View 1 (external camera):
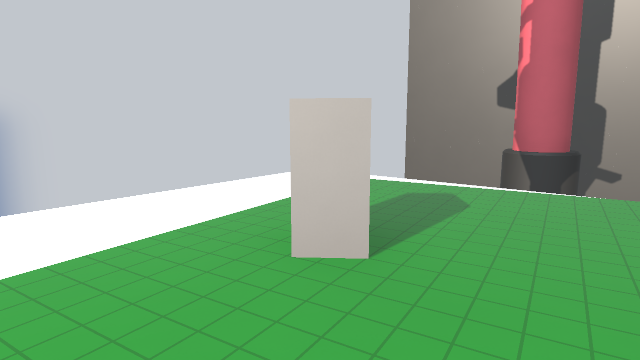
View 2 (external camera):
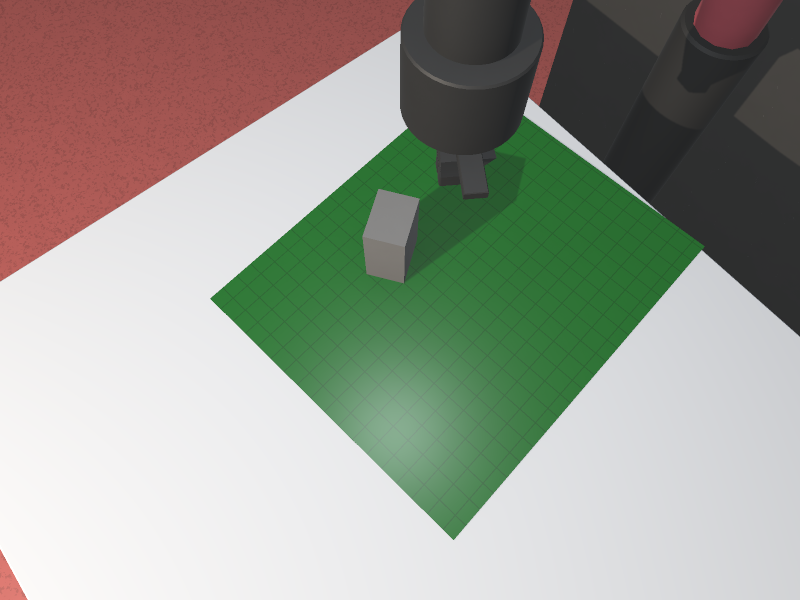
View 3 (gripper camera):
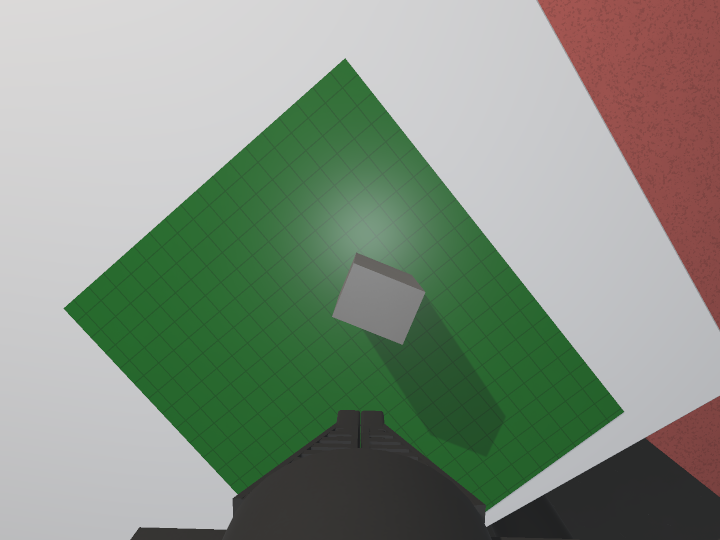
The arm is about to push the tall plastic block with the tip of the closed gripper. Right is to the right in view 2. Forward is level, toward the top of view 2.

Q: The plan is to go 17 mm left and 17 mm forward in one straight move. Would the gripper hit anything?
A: No
